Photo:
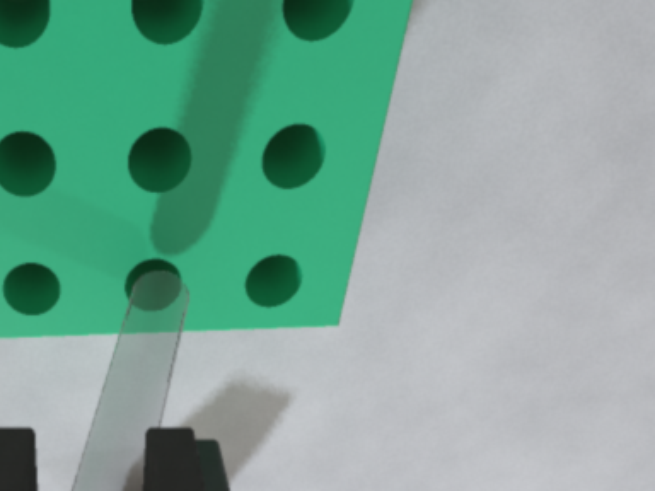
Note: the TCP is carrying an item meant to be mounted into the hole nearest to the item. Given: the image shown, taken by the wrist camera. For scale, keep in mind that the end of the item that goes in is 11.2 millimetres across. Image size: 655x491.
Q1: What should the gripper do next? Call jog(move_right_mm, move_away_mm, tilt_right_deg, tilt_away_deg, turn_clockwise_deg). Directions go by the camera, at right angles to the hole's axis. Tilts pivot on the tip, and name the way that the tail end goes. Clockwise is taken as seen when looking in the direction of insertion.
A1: jog(-1.2, 2.0, 17, -3, 0)
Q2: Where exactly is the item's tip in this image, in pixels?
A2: [161, 293]
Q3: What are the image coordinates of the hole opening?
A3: [153, 285]
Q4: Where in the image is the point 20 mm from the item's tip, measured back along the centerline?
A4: [144, 358]
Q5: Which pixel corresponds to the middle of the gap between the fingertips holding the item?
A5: [90, 473]
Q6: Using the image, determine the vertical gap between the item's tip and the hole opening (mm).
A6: 7.6
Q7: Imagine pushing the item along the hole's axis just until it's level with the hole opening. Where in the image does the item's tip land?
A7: [156, 275]
